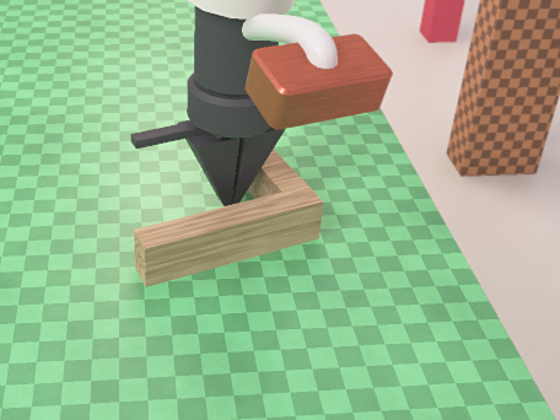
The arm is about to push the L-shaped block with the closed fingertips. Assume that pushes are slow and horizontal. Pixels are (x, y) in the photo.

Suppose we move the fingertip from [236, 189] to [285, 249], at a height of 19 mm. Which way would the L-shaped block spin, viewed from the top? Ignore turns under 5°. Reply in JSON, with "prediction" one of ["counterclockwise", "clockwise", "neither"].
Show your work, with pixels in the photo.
In the photo, it goes mostly down.
The center of mass is at [244, 205]. Projected to the push's height, it's at [244, 200].
The push's line passes through the center of mass.
Pushing down, through the center of mass, slides it with almost no turn.
Answer: {"prediction": "neither"}
